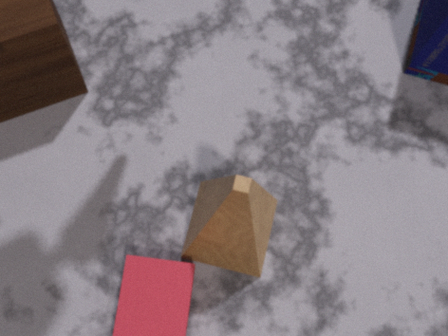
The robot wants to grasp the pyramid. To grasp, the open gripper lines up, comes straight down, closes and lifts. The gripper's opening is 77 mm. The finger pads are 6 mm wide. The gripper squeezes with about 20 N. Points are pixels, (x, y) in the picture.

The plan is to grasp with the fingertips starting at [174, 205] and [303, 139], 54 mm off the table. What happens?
A finger catches its edge, and pushes it aside.
